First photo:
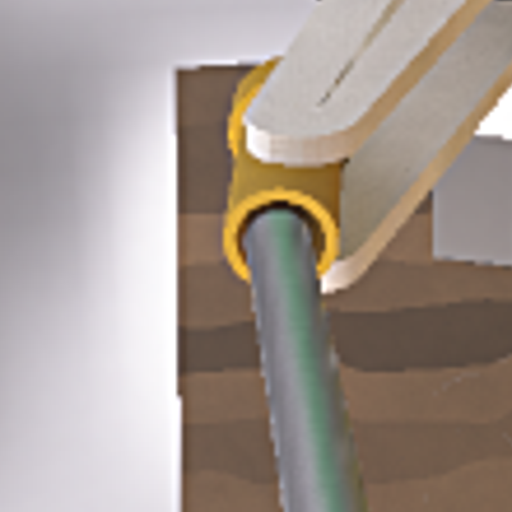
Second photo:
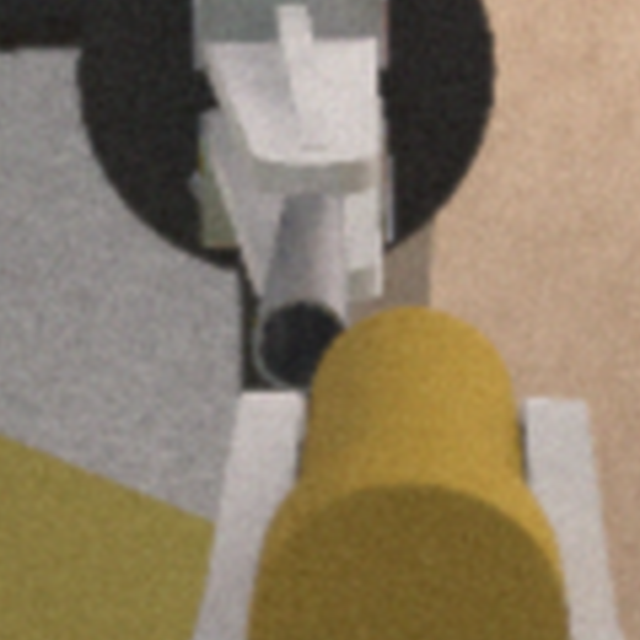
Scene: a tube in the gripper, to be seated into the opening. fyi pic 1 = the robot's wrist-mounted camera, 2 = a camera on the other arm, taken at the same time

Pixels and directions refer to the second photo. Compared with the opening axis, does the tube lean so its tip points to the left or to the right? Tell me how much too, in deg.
2° right
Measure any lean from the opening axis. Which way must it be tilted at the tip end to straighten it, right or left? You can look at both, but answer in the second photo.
left
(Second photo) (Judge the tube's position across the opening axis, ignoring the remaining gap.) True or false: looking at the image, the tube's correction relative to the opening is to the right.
True
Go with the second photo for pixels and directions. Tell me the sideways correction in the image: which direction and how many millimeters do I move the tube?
Right, 8.5 mm
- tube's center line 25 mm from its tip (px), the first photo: [296, 344]
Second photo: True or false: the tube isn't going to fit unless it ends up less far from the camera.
True
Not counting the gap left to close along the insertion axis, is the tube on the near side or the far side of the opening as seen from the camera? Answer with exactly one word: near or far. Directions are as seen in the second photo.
far
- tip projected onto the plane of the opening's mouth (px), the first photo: [284, 176]
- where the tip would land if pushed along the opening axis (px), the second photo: [287, 414]
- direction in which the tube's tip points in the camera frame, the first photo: [-0.14, -0.47, 0.87]
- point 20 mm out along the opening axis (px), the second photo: [414, 325]
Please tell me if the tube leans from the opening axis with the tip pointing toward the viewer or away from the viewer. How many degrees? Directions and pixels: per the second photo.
7° toward
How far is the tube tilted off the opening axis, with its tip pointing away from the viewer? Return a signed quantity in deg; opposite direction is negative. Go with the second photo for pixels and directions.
-7
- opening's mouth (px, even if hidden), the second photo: [413, 405]
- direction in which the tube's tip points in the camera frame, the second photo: [0.03, 0.02, -1.00]
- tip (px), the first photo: [277, 241]
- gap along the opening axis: 16.9 mm
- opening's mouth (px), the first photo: [280, 241]
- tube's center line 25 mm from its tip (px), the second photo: [305, 298]
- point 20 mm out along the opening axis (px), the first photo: [272, 322]
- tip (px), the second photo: [300, 344]
